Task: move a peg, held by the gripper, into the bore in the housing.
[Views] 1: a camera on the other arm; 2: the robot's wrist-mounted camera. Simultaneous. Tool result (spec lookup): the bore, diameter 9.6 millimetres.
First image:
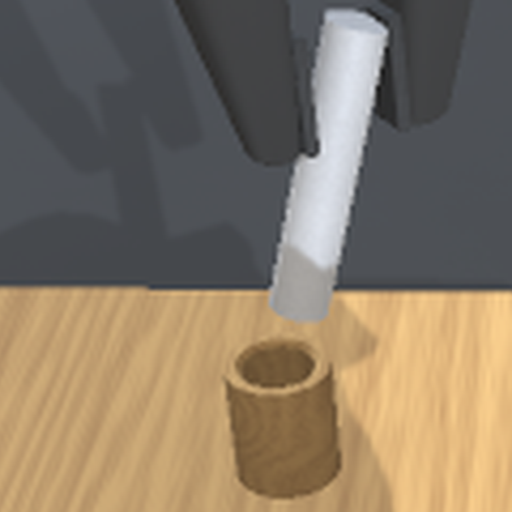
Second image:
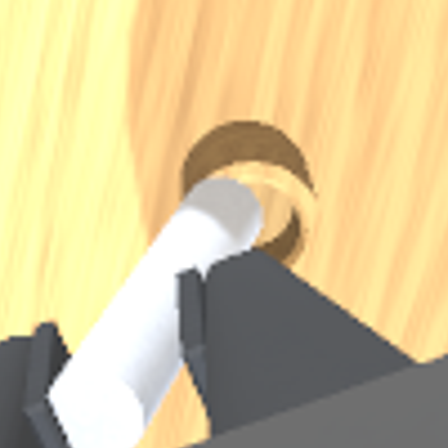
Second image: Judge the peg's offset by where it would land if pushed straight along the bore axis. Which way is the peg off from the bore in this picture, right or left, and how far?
Left, 2.5 mm
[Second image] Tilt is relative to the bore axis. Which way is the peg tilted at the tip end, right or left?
Right
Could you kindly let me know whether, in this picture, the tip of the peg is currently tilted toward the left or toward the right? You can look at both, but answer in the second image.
The tip is tilted toward the right.
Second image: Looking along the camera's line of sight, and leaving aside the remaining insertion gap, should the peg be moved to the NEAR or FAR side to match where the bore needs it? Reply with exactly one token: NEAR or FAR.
FAR
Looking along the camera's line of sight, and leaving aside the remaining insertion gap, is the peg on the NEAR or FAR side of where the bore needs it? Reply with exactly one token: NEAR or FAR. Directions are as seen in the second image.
NEAR
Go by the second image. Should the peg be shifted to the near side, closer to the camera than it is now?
No
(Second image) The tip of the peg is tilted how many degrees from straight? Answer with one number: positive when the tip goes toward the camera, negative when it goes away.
+4.1°
